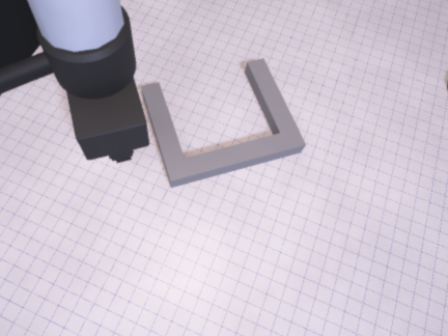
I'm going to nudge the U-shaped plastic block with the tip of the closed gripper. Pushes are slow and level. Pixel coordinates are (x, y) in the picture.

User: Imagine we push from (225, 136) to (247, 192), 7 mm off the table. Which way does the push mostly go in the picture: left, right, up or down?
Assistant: down

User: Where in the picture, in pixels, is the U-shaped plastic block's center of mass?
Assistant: (224, 130)

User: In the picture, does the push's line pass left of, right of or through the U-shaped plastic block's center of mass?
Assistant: Through it

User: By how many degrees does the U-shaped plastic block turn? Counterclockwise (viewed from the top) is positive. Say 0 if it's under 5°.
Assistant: 0
